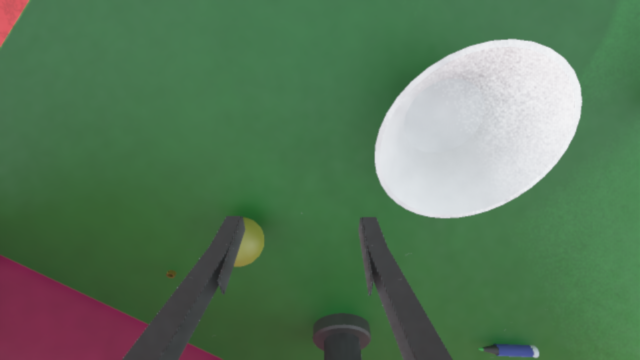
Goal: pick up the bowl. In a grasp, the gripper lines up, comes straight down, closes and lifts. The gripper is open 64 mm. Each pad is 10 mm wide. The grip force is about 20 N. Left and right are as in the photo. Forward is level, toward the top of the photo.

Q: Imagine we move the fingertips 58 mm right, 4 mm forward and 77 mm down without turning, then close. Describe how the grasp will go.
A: It swings in the fingers, since they grip too far from its center of mass.
